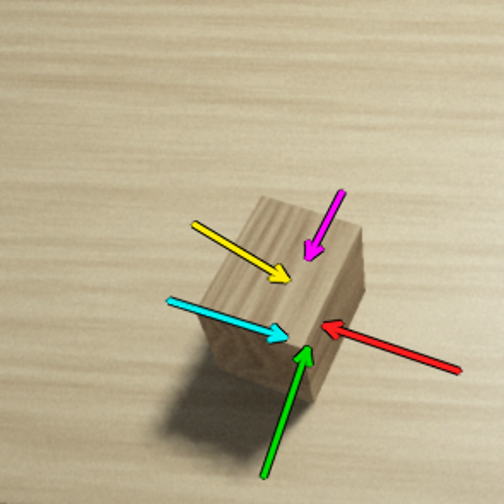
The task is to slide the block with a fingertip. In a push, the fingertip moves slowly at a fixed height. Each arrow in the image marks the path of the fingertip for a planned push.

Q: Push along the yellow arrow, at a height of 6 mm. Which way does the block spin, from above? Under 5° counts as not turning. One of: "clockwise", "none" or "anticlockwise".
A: clockwise

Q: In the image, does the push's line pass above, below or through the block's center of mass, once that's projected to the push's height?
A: Above it

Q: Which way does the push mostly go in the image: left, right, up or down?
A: right

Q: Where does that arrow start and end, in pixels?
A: From (194, 224) to (286, 279)
